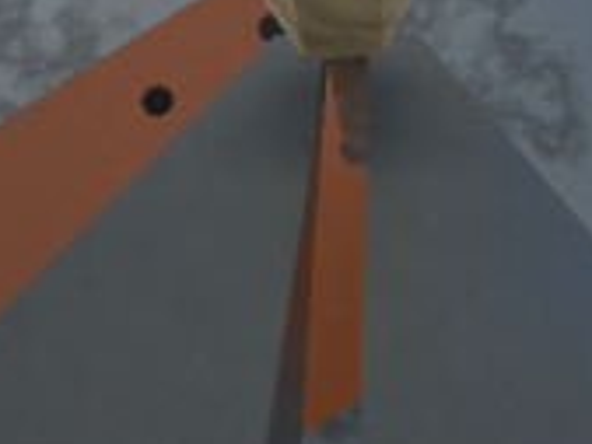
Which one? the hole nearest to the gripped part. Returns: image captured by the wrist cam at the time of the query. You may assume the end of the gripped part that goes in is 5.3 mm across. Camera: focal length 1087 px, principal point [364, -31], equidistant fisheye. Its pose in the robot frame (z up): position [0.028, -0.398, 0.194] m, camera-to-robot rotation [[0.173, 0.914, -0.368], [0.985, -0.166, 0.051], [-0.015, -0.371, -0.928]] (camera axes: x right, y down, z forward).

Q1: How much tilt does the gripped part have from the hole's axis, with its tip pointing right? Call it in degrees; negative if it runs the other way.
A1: 1

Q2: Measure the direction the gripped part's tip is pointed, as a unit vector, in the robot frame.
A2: [0.07, 0.00, -1.00]

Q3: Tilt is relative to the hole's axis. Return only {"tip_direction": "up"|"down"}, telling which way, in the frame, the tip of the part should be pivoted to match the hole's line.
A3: {"tip_direction": "up"}

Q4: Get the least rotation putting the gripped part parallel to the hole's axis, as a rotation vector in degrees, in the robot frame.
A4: [0, 4, 0]
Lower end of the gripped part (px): [357, 134]
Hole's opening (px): [358, 150]
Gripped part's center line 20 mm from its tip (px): [352, 91]
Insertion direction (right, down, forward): [0.01, 0.37, 0.93]
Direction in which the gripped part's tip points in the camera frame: [0.03, 0.44, 0.90]
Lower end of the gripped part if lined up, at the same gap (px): [356, 129]
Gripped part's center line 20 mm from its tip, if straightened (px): [355, 101]
